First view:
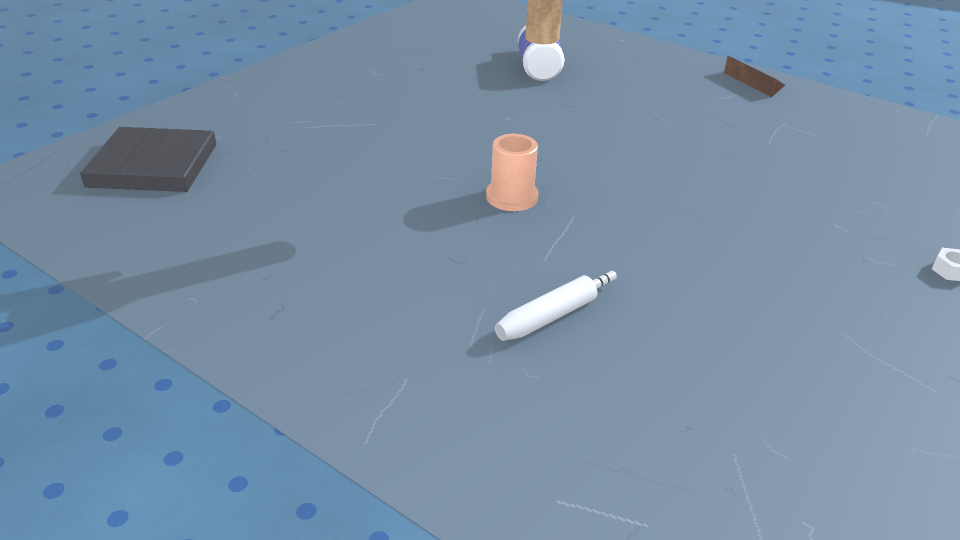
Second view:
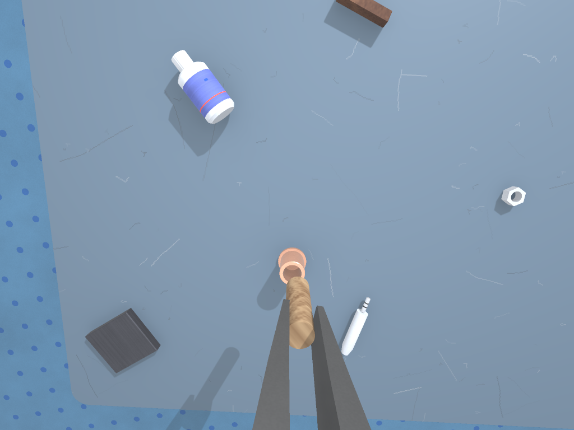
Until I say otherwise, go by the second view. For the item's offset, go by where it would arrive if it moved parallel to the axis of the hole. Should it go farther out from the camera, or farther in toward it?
Farther out from the camera, 11 mm.

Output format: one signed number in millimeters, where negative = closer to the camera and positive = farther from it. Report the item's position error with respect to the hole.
-11

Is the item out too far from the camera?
No

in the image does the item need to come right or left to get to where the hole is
left
